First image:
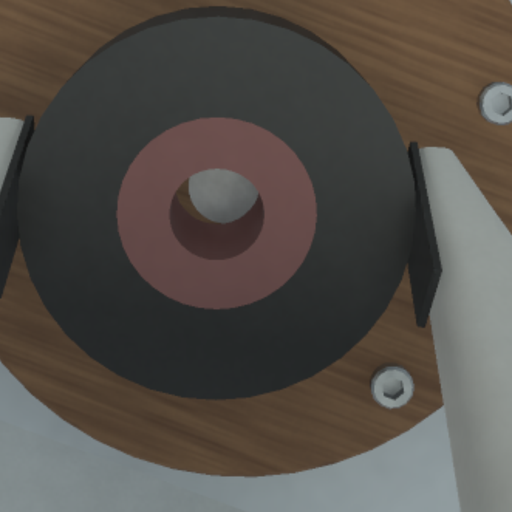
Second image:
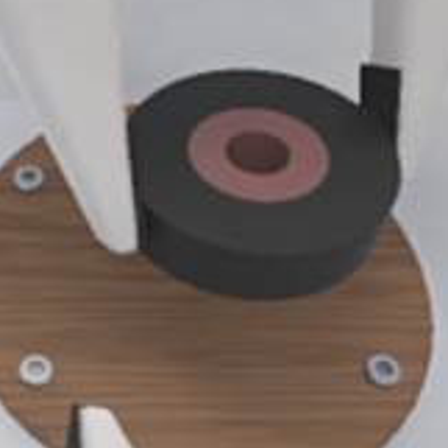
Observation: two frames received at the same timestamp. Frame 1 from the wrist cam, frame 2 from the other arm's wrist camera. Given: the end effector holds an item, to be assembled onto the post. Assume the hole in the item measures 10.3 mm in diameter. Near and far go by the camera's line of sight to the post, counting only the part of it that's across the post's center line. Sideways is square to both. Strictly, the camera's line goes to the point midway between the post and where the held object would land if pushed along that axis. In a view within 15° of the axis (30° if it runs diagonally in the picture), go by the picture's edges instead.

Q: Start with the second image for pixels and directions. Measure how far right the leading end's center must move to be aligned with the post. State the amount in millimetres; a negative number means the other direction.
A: -1.3

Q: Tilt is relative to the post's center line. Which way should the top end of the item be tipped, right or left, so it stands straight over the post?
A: It should be tipped right.

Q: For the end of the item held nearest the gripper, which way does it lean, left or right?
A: left

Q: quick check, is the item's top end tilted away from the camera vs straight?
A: yes

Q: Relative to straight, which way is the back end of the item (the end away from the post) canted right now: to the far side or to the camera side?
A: Far side
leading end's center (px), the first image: (217, 183)
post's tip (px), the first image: (226, 185)
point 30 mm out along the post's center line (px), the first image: (224, 246)
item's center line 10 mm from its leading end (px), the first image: (216, 211)
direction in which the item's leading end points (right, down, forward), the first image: [-0.01, -0.15, 0.99]
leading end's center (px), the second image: (243, 203)
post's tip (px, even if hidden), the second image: (230, 211)
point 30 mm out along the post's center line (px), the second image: (288, 77)
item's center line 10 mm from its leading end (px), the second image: (256, 158)
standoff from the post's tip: 2.8 mm
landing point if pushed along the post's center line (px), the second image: (238, 213)
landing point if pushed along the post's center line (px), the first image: (217, 179)
